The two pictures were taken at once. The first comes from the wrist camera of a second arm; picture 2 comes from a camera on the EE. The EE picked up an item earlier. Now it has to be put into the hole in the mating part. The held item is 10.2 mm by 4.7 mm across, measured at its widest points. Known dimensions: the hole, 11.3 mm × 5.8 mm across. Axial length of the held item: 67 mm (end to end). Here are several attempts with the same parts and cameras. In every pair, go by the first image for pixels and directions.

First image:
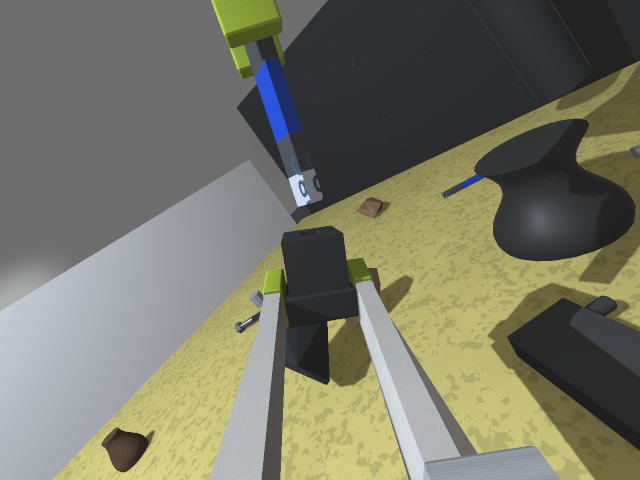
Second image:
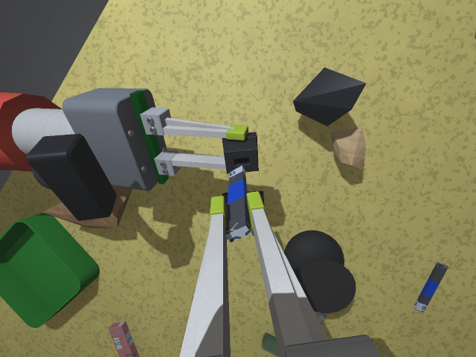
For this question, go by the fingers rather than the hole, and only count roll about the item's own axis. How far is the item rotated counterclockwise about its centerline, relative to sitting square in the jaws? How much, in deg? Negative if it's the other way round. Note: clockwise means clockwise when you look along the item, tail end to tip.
24.2

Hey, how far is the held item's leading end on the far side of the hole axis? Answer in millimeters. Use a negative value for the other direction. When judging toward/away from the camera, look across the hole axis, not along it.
-3.5

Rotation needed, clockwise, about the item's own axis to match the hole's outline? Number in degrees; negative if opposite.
24.5

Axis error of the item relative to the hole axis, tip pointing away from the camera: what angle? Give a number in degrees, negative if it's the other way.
1.1

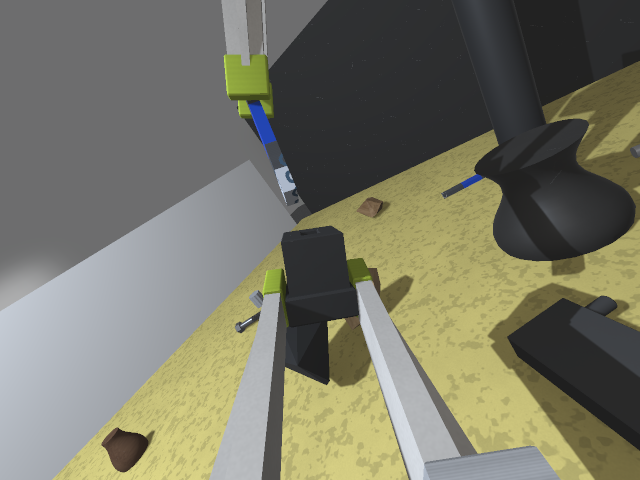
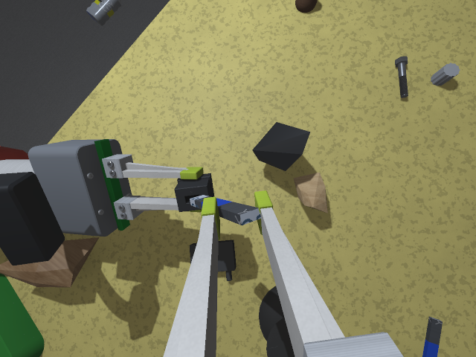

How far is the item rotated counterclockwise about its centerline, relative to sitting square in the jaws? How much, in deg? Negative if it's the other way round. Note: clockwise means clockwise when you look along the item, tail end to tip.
3.4

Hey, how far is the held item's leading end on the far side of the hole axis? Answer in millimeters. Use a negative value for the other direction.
5.5

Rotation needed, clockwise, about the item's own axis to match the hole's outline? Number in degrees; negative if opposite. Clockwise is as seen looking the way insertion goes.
0.3

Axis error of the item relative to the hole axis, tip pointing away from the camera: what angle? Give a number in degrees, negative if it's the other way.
-29.3

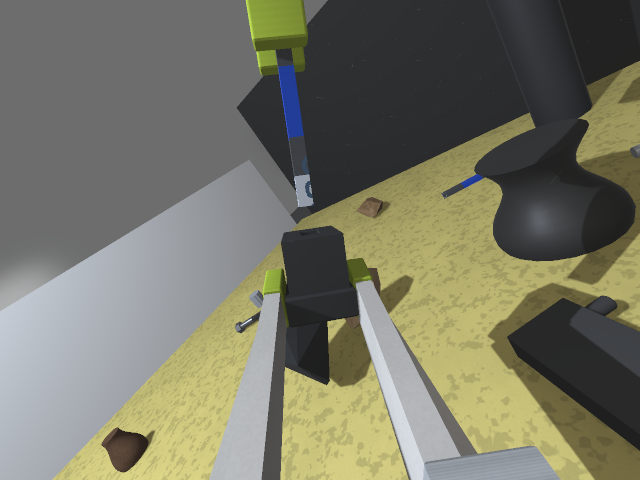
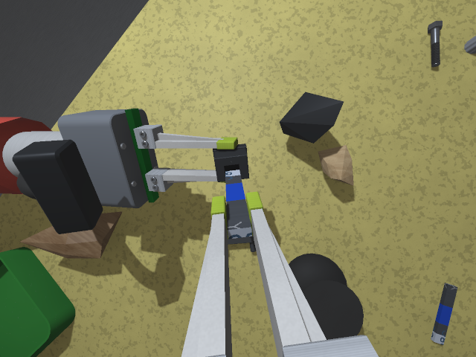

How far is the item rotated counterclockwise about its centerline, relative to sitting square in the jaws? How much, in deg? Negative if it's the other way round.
0.0

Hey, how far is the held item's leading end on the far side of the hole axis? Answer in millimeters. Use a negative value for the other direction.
0.0

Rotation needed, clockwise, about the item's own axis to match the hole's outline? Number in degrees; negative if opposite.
0.0

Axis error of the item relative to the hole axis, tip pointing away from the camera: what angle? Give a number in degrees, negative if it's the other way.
0.0

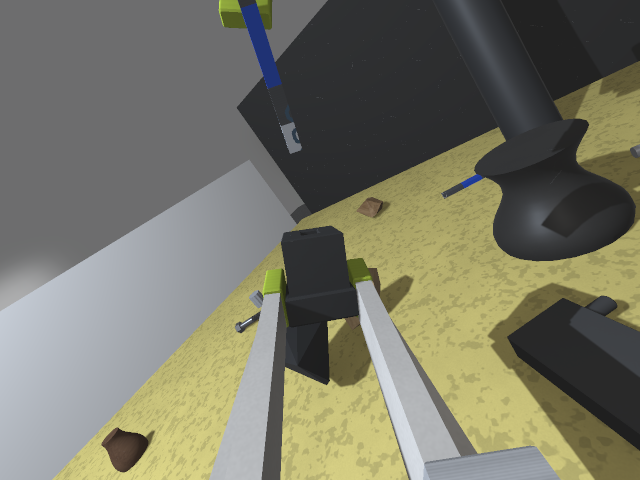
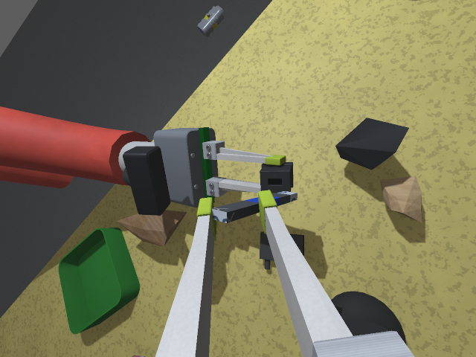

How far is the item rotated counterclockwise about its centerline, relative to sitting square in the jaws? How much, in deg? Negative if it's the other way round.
-9.6

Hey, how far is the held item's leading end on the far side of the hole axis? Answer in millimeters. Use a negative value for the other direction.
13.6

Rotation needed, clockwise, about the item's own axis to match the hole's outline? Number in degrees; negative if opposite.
0.0

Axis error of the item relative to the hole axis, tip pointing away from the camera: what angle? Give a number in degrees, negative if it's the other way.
25.5
